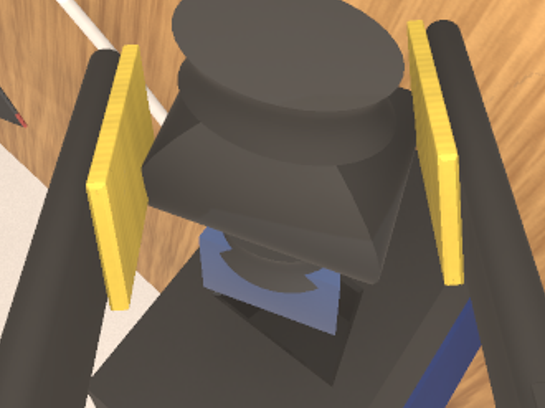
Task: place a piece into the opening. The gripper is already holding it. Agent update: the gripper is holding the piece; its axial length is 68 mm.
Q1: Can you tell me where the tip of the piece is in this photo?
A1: (282, 273)
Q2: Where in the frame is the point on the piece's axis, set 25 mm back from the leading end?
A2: (283, 203)
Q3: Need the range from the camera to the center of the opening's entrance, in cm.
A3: 19.9 cm
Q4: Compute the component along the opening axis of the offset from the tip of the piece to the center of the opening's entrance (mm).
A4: 6.7
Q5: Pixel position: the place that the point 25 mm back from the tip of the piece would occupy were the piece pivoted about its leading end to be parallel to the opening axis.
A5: (268, 199)
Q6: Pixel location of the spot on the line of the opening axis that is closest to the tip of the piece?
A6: (294, 282)
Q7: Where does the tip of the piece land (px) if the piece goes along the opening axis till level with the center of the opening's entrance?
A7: (285, 290)
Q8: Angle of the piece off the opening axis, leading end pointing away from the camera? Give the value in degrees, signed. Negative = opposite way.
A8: +2.8
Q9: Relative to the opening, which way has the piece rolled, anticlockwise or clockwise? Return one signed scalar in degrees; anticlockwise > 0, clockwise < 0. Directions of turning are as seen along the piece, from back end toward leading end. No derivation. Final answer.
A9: +18.0
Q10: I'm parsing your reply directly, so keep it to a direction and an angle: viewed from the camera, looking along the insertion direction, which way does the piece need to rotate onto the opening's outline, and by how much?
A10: clockwise 18.0°
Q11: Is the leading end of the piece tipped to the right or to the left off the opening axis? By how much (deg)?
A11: 5.1° left
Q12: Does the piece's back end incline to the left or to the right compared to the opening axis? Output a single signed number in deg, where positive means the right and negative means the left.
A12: +5.1
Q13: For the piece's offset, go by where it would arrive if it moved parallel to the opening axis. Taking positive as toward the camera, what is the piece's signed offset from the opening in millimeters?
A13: -2.0 mm
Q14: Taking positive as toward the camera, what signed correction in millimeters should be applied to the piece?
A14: +2.0 mm
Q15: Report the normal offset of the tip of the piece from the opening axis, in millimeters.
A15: 2.8
